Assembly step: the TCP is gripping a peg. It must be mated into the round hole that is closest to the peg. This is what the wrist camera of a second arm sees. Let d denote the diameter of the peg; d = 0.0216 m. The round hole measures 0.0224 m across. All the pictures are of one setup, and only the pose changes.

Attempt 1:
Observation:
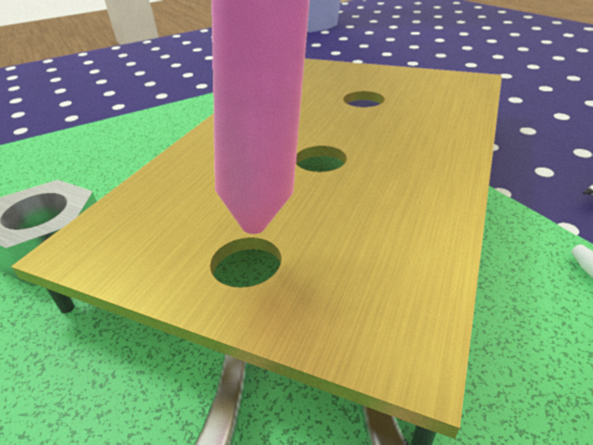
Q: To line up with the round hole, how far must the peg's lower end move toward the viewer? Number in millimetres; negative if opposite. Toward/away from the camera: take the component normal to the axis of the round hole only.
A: -0.8
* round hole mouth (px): x=245, y=260
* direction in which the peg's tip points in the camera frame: [-0.08, 0.87, 0.49]

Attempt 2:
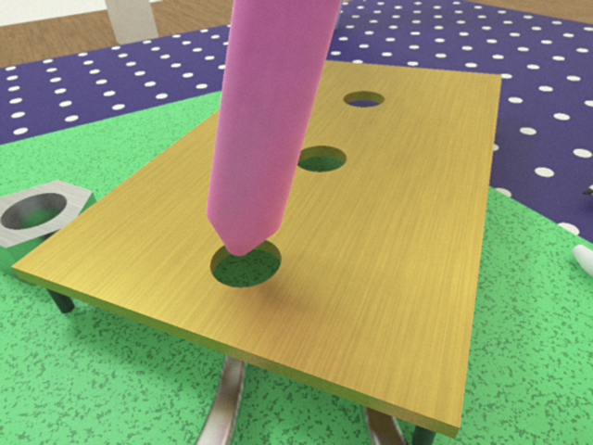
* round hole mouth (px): x=245, y=260
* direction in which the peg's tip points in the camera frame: [-0.23, 0.78, 0.58]

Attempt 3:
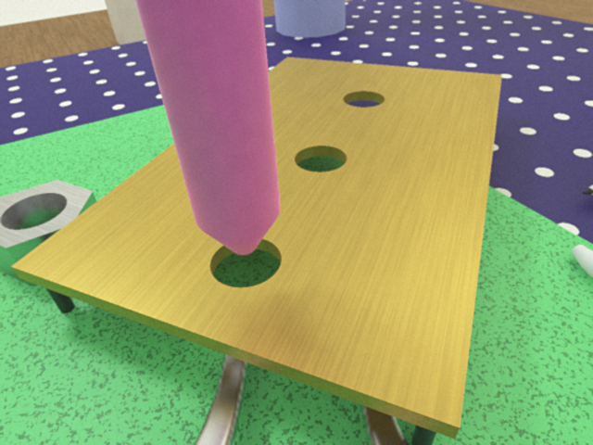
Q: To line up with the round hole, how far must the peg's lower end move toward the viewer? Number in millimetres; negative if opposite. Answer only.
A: -9.6
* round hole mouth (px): x=245, y=260
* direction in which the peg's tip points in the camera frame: [0.04, 0.75, 0.65]

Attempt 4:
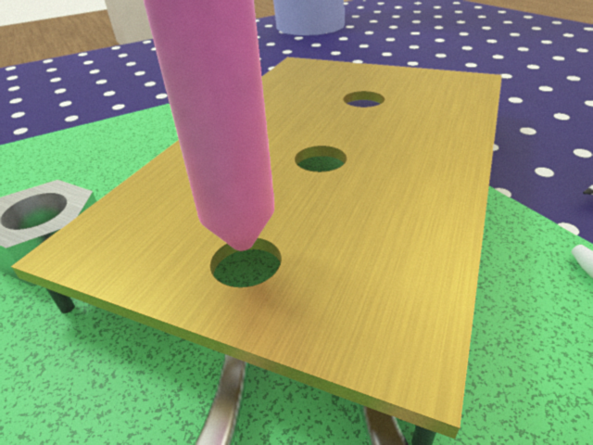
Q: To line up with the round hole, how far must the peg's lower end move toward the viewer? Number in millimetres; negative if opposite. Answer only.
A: 0.0
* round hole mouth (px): x=245, y=260
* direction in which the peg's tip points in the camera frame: [0.05, 0.78, 0.63]

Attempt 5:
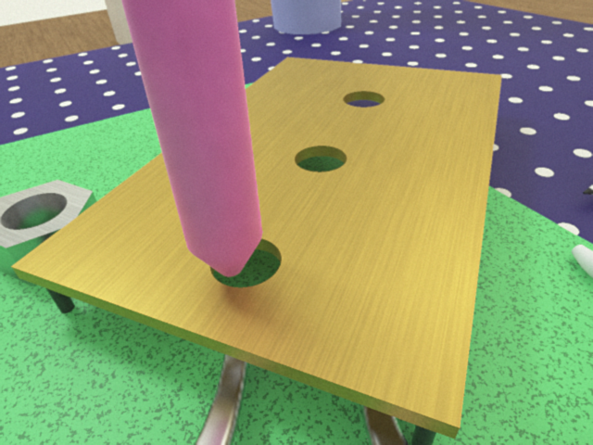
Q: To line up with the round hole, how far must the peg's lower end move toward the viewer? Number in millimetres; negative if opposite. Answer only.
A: -3.3
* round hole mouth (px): x=245, y=260
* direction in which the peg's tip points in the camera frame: [0.05, 0.80, 0.60]

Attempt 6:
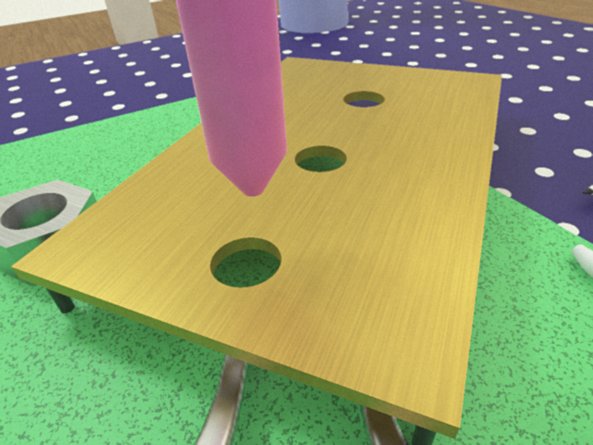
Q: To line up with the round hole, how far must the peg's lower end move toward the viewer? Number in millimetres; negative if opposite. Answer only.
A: 7.1
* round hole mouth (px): x=245, y=260
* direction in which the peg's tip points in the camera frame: [0.05, 0.78, 0.63]

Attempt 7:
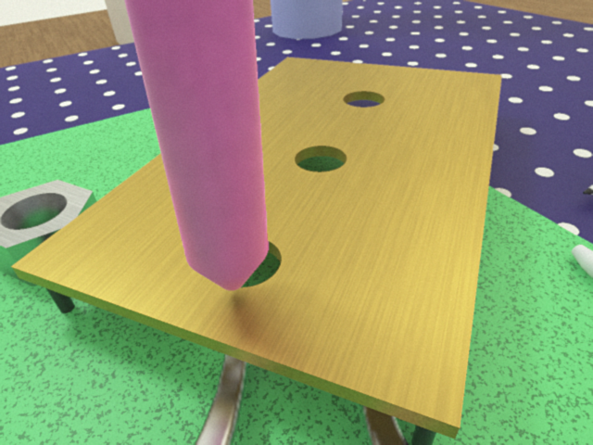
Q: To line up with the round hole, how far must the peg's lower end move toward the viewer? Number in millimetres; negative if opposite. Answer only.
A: -11.7
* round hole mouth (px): x=245, y=260
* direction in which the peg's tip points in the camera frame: [0.00, 0.78, 0.63]

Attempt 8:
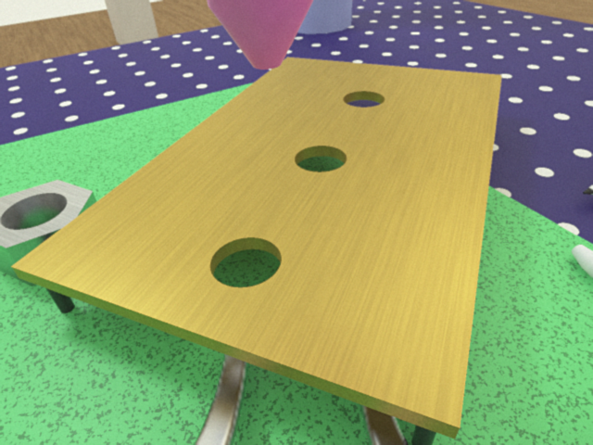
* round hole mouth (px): x=245, y=260
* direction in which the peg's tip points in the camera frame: [0.04, 0.75, 0.66]
